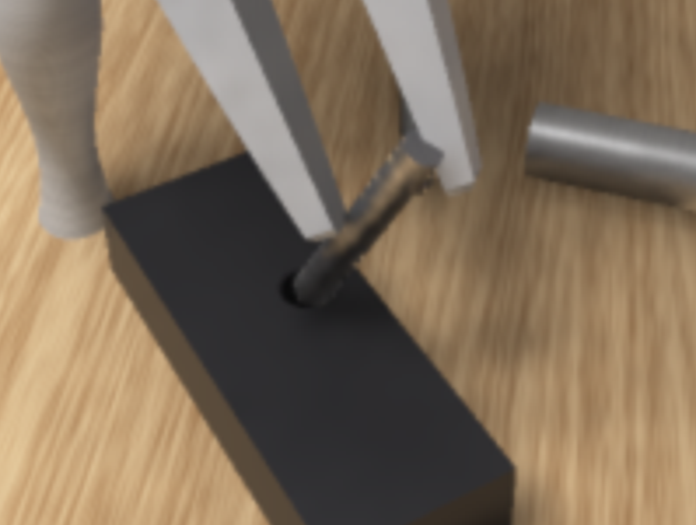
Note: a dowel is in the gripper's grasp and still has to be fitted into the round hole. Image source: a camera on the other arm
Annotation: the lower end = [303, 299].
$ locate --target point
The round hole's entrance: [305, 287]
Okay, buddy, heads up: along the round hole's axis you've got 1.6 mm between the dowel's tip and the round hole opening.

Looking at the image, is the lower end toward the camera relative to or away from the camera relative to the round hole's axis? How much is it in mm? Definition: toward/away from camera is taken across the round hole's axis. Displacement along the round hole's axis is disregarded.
toward, 5 mm
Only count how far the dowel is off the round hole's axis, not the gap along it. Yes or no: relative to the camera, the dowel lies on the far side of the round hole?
No
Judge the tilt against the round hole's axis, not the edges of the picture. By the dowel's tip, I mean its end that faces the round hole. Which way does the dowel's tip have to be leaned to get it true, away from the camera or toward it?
Toward
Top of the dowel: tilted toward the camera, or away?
Toward
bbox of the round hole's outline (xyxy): [280, 268, 330, 305]
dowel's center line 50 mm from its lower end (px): [410, 164]
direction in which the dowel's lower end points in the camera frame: [-0.41, 0.60, 0.69]
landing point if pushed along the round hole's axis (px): [303, 305]
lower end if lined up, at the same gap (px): [305, 281]
